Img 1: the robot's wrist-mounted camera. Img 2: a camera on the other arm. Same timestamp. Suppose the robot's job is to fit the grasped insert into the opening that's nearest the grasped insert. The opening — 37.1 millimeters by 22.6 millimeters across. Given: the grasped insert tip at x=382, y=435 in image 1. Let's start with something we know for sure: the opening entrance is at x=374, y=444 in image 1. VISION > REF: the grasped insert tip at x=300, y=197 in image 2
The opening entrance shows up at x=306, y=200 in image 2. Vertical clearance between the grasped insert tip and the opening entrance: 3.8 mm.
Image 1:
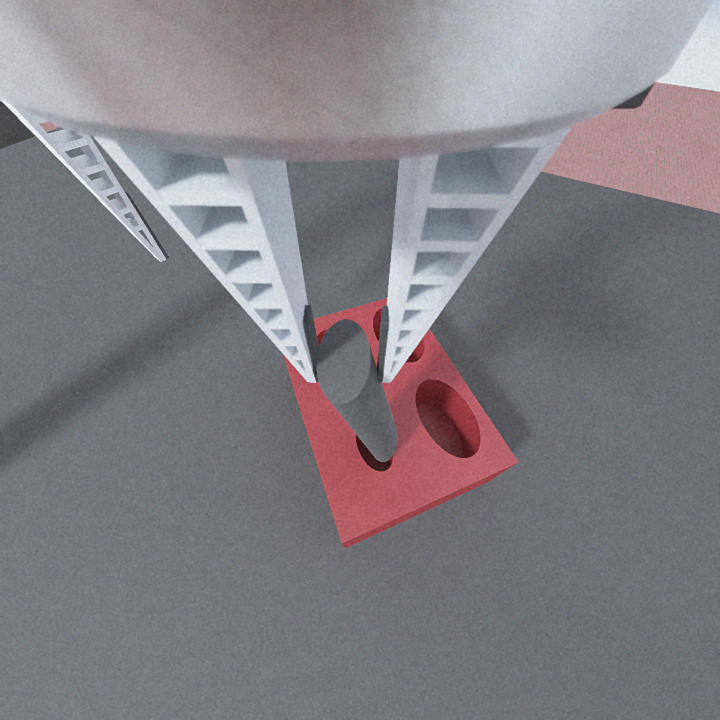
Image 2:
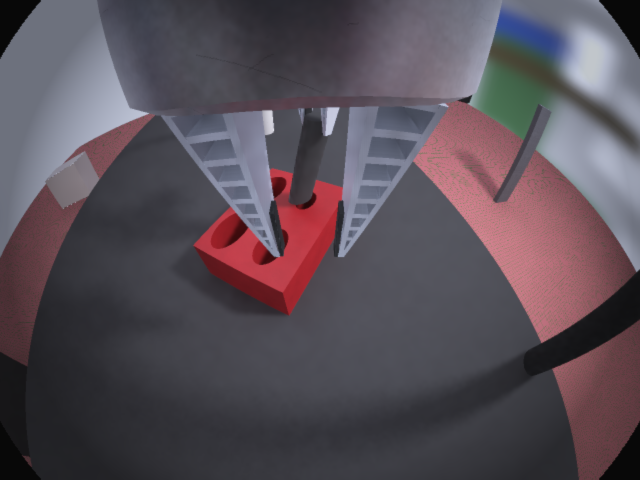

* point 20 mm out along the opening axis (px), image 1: x=375, y=433
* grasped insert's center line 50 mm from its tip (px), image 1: x=370, y=412
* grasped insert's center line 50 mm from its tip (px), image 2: x=307, y=165
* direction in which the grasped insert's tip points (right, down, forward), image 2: [-0.22, 0.57, 0.79]
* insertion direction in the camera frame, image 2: [-0.02, 0.64, 0.77]
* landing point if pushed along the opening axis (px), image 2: x=300, y=200
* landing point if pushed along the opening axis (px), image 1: x=382, y=437
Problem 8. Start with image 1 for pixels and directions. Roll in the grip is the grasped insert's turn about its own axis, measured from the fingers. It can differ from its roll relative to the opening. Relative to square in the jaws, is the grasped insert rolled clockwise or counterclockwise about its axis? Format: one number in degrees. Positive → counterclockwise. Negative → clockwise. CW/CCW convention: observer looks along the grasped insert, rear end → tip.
1
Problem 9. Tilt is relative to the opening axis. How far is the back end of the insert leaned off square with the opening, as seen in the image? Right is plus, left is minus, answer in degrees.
-10°
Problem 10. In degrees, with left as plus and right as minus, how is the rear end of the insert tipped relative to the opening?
+10°
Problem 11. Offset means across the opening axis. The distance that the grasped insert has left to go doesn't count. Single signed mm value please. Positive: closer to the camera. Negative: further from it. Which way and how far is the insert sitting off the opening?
-5.8
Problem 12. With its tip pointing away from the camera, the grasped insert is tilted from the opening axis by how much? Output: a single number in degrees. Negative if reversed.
8
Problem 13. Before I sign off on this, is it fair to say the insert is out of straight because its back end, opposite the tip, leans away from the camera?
No
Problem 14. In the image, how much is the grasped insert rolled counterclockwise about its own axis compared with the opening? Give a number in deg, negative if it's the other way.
-22
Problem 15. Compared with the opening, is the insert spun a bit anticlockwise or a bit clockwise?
clockwise
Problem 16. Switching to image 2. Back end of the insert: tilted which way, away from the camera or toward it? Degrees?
Toward the camera, 5°
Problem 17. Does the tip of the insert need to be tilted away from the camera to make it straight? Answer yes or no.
no
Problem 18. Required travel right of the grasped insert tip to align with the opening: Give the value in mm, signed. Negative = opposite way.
7.3
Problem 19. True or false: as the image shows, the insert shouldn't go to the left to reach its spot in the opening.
True
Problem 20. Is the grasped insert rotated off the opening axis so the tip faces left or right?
left
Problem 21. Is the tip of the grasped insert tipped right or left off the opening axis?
left
